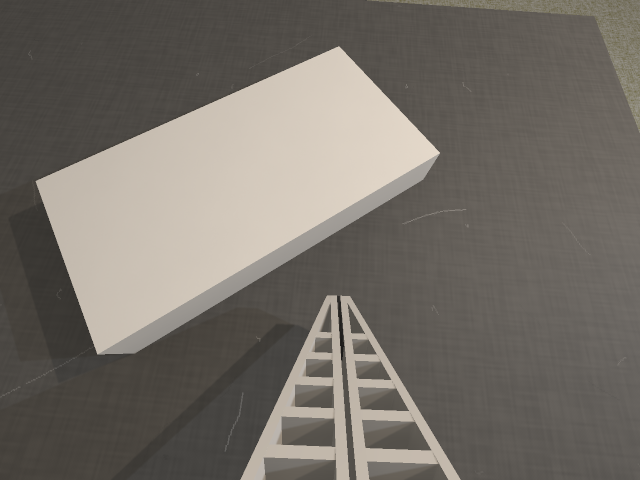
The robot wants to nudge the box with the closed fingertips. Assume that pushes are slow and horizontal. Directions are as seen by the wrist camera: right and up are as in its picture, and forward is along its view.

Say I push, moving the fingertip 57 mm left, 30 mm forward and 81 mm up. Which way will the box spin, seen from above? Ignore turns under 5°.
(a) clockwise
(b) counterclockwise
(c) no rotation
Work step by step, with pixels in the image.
The push goes from (337, 307) to (235, 155).
In the image, it goes mostly up.
The center of mass is at (250, 180). Projected to the push's height, it's at (247, 174).
The push's line passes through the center of mass.
Pushing up, through the center of mass, slides it with almost no turn.
Answer: c
